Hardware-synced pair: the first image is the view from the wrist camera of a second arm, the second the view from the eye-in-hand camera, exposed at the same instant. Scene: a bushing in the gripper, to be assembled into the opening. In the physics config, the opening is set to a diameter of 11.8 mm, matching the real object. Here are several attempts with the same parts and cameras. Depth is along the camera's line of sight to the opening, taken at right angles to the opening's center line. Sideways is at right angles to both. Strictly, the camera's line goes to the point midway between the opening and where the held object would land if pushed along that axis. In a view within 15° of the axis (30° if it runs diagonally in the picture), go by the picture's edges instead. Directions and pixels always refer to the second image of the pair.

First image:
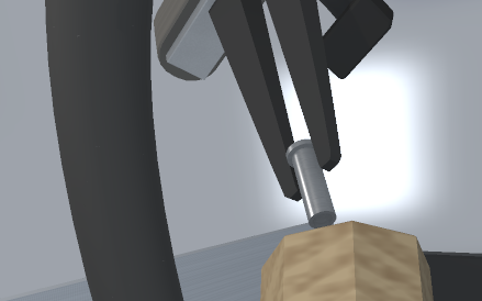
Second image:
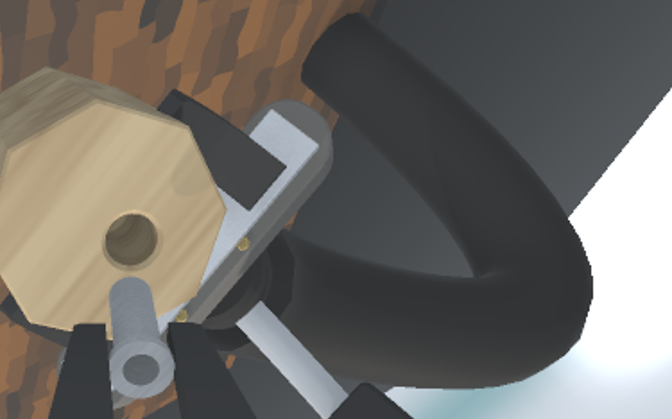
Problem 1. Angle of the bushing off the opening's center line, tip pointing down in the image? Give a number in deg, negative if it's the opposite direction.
-7.3
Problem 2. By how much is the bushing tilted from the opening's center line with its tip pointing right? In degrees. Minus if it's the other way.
9.9
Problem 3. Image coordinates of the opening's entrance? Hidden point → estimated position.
[132, 241]
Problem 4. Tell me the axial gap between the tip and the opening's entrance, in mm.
11.4

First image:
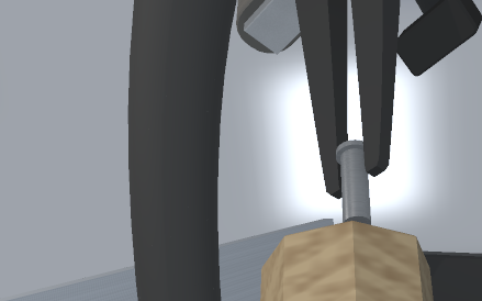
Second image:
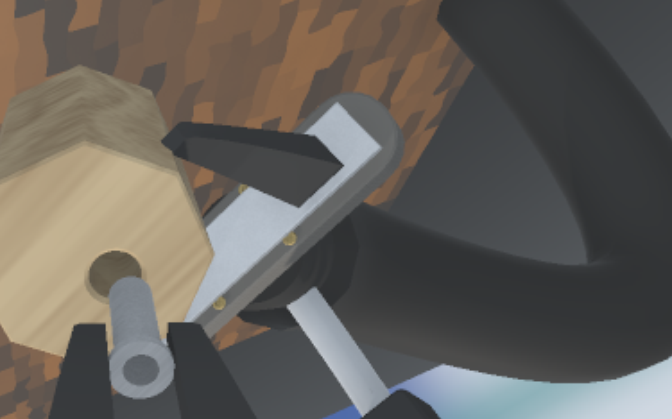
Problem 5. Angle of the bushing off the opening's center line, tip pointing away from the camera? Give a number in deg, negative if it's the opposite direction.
0.0
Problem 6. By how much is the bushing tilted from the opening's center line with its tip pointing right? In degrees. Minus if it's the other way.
0.0
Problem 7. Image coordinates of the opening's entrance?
[115, 277]
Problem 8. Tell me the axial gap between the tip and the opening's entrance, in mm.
11.0

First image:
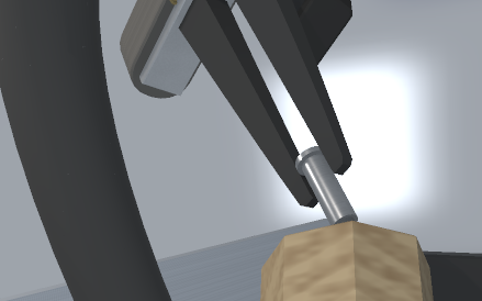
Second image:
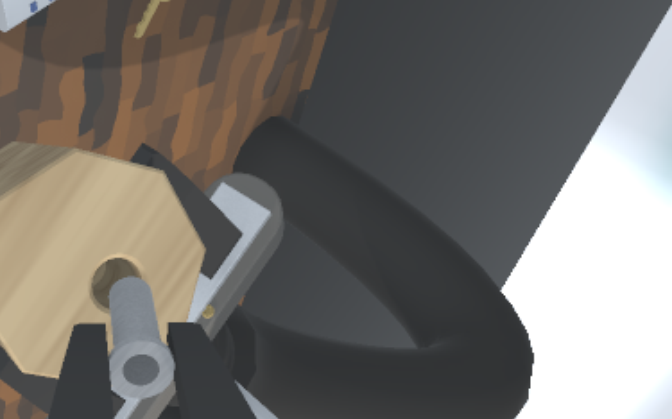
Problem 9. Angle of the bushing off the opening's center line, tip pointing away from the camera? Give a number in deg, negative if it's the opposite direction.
4.4
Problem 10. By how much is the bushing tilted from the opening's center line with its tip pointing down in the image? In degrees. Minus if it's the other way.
-21.4
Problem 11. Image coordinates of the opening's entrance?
[118, 284]
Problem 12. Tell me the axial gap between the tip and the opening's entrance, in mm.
12.7

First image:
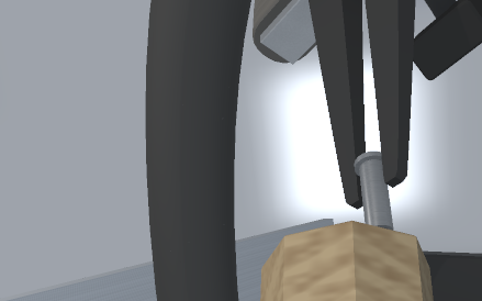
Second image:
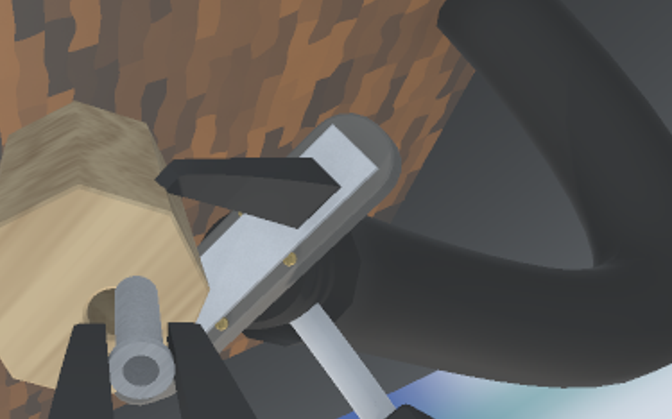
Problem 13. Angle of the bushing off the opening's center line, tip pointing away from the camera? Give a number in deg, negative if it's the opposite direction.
-0.6
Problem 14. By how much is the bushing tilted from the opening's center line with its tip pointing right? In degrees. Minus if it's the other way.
2.5
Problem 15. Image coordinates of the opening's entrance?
[113, 314]
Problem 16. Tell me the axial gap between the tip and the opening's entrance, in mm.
10.7

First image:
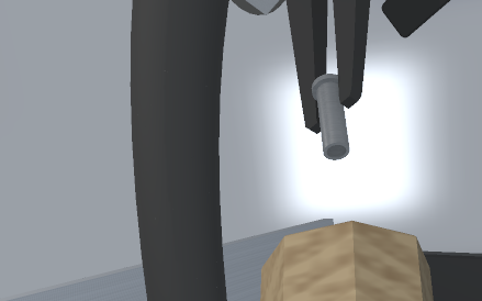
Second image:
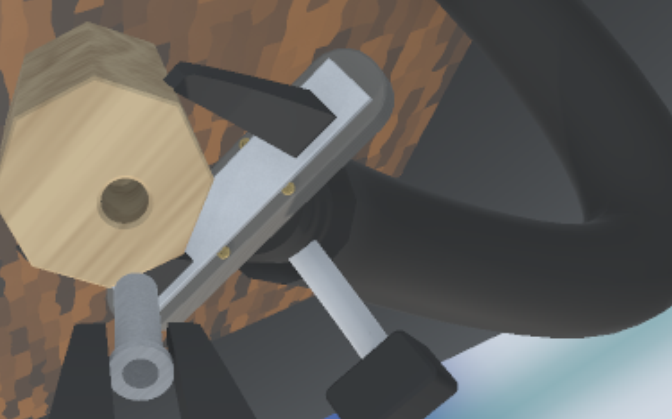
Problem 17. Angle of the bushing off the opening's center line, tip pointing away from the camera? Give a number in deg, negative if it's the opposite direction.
-3.3
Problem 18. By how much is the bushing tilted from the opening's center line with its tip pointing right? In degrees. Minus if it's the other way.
2.9
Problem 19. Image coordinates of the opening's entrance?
[125, 202]
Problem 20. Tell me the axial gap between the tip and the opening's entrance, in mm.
39.0

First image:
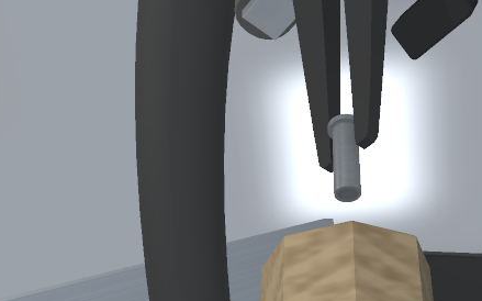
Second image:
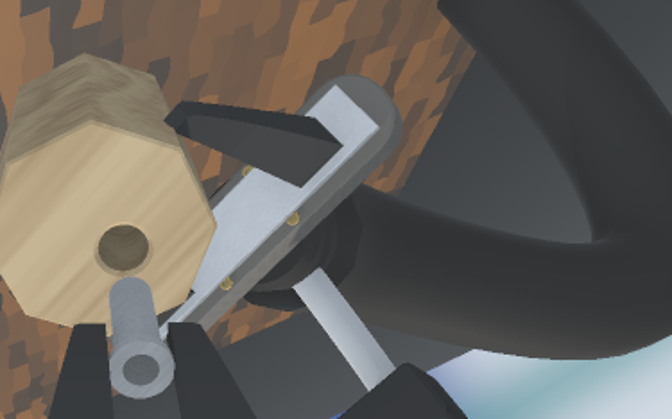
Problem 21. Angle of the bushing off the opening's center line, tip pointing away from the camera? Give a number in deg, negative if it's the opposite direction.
0.0
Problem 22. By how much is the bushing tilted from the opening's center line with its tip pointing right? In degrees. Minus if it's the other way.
0.0
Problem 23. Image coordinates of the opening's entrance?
[123, 250]
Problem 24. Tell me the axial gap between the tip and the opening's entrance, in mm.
23.5
